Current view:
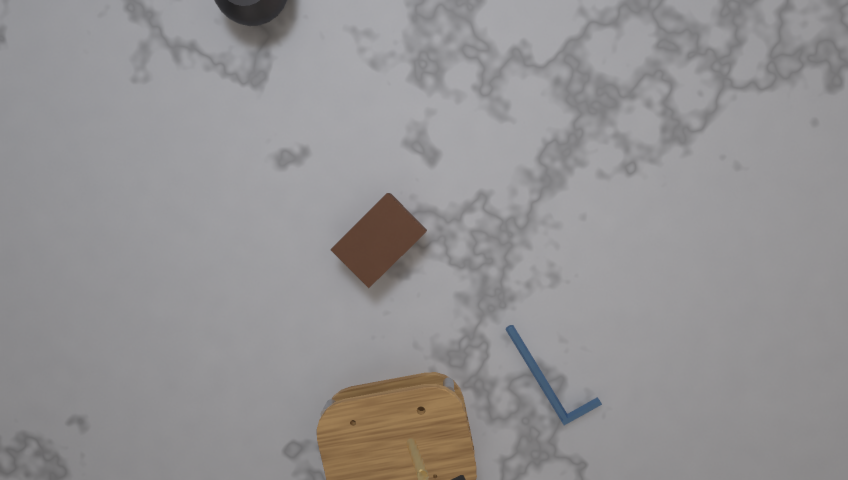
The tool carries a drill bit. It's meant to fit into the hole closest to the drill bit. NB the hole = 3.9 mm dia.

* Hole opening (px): (421, 410)
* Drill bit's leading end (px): (411, 442)
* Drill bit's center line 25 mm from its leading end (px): (422, 475)
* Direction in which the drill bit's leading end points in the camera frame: [-0.17, 0.03, 0.98]
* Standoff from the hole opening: 34.5 mm
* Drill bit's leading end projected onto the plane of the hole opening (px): (416, 401)

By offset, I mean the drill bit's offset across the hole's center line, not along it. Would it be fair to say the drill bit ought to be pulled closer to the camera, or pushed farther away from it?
pushed

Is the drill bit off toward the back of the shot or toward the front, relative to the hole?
Toward the front

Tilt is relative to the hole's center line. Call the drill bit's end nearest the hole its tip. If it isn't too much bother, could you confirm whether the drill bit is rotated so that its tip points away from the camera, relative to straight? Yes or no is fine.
Yes

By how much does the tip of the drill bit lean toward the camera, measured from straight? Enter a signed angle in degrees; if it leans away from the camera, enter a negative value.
-8°
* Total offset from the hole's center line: 4.7 mm
